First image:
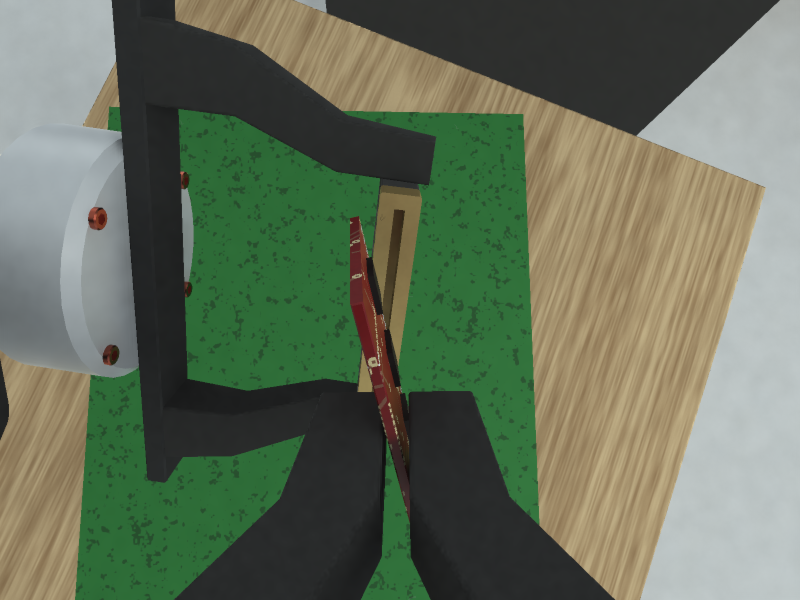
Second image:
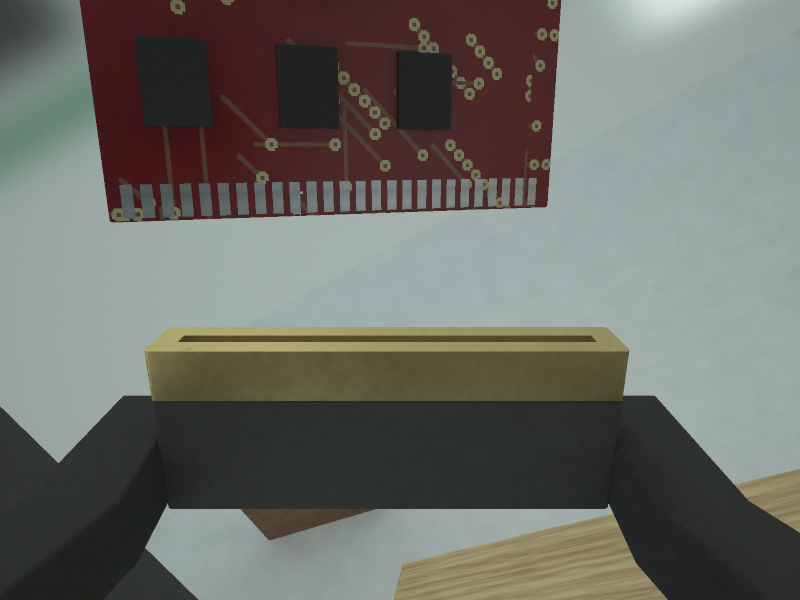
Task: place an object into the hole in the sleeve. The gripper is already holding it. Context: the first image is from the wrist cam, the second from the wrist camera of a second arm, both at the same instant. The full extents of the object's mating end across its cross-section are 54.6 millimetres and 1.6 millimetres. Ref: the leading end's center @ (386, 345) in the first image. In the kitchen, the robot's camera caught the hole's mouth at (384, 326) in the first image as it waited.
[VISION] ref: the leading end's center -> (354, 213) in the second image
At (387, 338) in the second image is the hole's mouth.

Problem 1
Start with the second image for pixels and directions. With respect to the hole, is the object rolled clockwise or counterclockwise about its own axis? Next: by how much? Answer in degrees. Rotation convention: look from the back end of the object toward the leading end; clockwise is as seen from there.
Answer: Counterclockwise, 19 degrees
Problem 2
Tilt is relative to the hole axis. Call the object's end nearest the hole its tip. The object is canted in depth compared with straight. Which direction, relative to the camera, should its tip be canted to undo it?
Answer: Away from the camera
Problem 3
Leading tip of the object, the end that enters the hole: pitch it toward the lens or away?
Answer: Away
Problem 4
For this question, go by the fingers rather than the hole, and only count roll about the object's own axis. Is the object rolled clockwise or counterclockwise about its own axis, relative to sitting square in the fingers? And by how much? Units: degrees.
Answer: Counterclockwise, 11 degrees
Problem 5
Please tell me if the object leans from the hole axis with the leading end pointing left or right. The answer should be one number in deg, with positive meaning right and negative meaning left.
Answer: 0
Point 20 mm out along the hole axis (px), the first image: (385, 370)
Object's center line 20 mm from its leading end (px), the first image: (393, 402)
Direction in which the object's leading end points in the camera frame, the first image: [-0.08, -0.42, 0.90]
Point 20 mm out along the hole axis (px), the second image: (386, 186)
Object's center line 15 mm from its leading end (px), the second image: (351, 84)
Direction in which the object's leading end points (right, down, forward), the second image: [0.00, 0.96, 0.26]
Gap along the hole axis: 1.68 cm
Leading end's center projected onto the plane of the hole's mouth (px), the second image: (357, 338)
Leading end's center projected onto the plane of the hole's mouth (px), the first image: (386, 310)
